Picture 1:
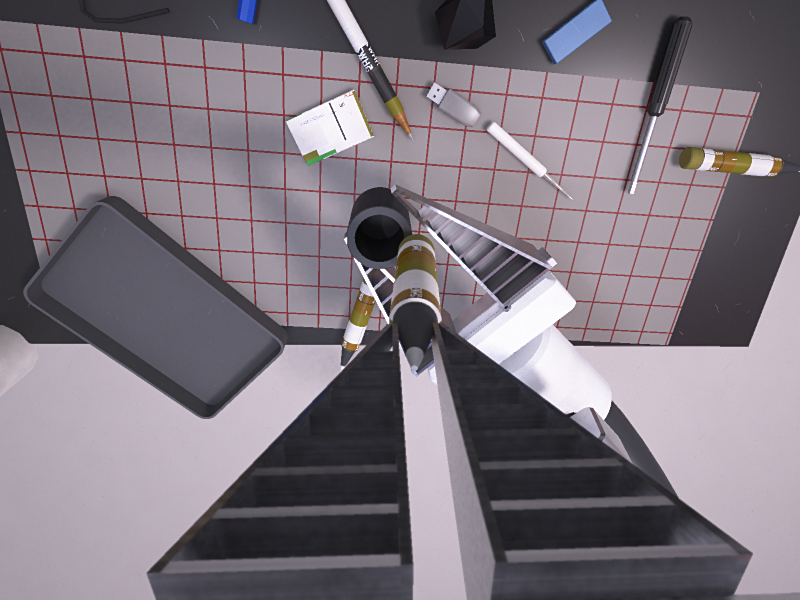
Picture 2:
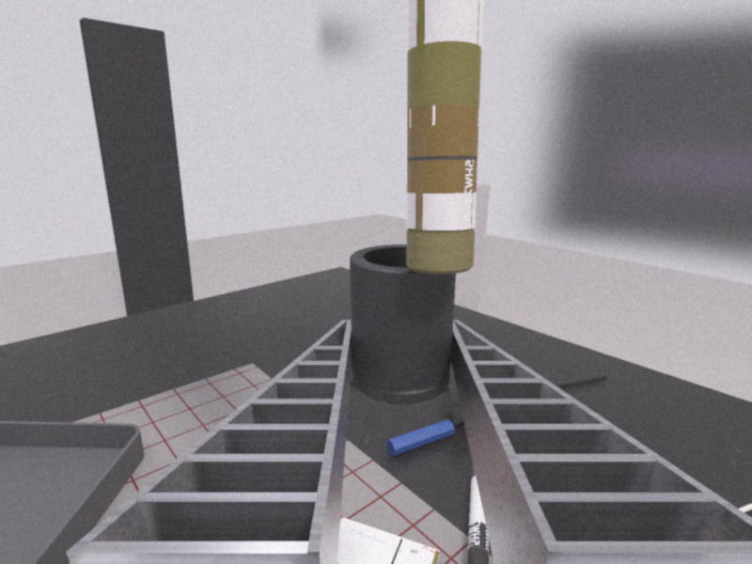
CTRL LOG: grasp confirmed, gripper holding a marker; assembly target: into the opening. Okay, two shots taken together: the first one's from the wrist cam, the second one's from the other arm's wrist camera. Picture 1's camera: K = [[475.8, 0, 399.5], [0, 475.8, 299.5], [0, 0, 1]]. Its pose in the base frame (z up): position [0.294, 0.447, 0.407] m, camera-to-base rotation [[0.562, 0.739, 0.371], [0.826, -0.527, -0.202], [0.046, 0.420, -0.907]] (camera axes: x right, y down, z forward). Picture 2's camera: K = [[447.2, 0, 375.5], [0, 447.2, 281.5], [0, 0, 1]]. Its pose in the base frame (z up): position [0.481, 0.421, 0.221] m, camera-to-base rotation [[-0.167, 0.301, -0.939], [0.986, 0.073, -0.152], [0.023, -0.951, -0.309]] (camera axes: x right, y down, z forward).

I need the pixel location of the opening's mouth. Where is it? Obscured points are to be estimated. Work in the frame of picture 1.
(379, 238)

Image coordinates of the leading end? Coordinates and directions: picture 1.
(416, 251)

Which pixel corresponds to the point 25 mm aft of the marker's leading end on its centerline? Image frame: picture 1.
(416, 267)

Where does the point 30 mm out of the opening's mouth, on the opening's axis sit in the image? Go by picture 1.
(378, 261)

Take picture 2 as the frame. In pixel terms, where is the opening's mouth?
(402, 256)

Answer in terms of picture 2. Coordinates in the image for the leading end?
(439, 267)

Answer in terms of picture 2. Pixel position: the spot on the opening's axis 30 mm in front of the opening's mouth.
(404, 152)

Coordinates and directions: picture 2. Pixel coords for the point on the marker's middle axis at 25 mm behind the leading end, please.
(441, 170)

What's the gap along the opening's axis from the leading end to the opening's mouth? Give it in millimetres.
1.2 mm

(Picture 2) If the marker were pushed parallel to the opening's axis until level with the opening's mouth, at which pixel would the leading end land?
(439, 272)

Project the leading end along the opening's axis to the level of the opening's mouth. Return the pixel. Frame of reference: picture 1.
(416, 250)

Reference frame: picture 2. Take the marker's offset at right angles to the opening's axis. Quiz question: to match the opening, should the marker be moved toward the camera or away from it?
Away from it

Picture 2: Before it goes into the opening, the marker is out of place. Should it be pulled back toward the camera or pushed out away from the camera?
Pushed out

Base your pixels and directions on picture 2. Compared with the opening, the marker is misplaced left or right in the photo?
Right

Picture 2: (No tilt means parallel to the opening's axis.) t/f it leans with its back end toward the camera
false

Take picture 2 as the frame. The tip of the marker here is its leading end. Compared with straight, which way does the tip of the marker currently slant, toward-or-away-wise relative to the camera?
Toward the camera

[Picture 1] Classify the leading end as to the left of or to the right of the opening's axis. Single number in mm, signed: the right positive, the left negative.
+17.3

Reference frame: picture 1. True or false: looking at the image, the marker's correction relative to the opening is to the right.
False
